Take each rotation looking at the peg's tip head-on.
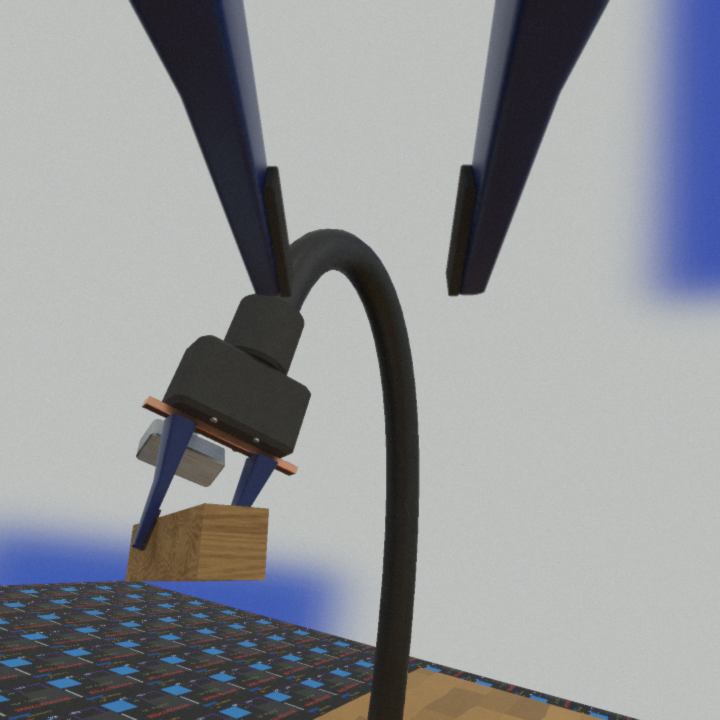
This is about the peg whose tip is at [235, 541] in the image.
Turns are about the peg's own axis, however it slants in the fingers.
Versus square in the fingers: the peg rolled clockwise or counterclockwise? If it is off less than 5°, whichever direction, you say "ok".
Counterclockwise

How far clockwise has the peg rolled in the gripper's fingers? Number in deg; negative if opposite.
-17
